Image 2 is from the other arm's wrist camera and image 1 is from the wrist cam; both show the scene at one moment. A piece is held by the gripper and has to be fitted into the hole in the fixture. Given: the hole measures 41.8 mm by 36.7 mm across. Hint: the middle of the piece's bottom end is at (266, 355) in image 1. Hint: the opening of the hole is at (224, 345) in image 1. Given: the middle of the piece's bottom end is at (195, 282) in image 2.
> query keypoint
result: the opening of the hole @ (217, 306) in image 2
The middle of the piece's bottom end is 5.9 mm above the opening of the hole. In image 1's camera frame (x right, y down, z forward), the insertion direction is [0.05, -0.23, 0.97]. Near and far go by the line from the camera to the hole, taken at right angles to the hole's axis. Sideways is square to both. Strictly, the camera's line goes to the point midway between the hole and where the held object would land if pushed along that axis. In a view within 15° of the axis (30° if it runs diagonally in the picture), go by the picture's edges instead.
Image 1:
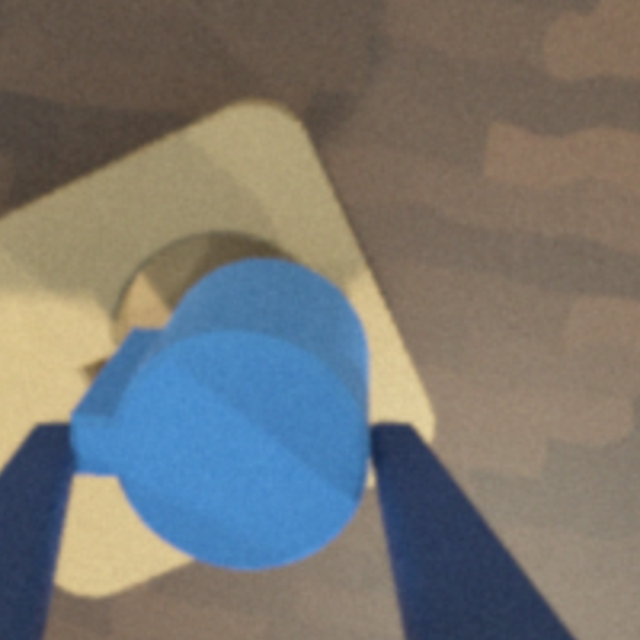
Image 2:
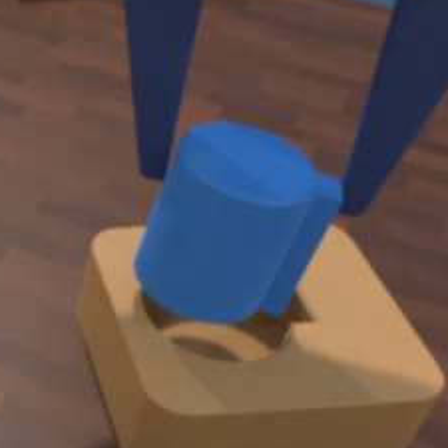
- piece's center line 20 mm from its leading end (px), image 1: (252, 404)
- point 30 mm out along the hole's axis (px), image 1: (212, 409)
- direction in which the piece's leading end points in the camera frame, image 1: [0.14, -0.28, 0.95]
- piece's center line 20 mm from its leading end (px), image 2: (223, 218)
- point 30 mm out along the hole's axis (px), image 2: (251, 211)
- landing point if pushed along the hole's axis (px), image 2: (189, 300)
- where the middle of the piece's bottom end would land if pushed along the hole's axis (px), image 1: (267, 344)

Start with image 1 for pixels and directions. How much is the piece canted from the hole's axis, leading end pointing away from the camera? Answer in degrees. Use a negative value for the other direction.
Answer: -3

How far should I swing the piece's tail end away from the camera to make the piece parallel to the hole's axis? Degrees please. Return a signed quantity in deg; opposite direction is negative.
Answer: -3

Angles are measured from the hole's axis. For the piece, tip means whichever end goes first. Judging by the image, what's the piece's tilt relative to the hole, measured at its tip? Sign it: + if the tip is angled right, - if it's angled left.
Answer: 5°

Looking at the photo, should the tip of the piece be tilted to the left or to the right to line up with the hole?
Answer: To the left.

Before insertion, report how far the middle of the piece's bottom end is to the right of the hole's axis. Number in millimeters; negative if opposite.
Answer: 7.0

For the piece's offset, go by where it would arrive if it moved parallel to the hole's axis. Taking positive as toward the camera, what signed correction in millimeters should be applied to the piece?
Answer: -1.0 mm

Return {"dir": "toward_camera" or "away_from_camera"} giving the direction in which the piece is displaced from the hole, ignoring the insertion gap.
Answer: {"dir": "toward_camera"}

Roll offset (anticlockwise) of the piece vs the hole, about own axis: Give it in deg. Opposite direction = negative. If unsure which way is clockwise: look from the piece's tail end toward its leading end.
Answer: -26

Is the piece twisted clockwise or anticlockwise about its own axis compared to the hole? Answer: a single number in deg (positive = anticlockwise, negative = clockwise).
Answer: -26

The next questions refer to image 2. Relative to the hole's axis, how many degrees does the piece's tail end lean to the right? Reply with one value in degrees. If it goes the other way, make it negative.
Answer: 5

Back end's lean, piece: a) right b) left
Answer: a
